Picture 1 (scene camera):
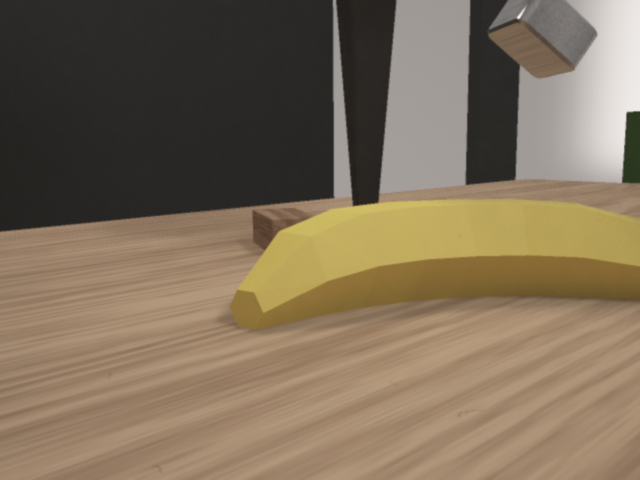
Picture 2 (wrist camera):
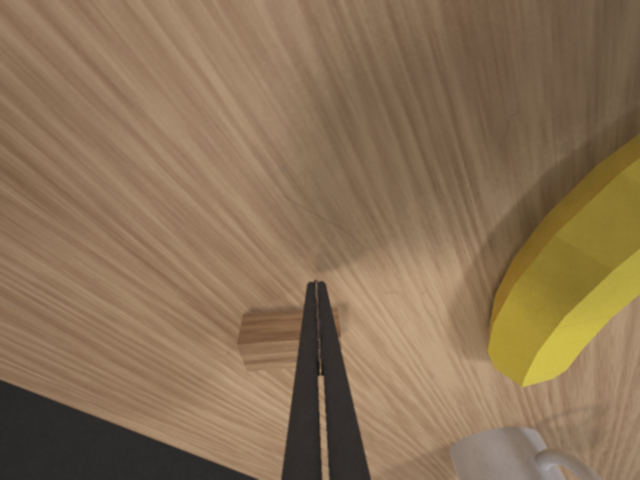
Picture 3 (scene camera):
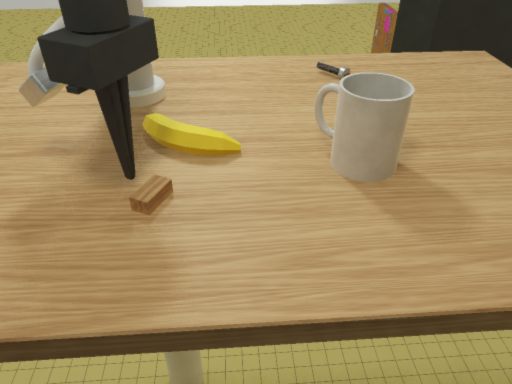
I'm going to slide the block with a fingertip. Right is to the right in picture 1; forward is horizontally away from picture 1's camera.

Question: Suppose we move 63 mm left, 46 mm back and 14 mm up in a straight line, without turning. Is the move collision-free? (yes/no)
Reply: no
